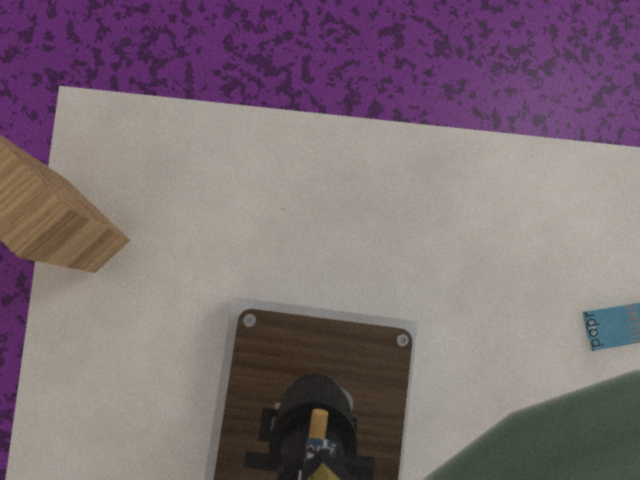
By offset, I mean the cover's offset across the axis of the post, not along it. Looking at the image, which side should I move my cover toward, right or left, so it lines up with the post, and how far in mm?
Right, 10.1 mm
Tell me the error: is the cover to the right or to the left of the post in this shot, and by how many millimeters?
To the left, 10.1 millimeters
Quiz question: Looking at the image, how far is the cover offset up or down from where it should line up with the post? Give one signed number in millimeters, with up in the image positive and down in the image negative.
+1.3 mm
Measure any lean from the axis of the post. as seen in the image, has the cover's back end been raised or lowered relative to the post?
it's been lowered.
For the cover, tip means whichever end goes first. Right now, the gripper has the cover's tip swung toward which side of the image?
Right
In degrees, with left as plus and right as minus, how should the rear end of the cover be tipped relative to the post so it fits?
-7.0°
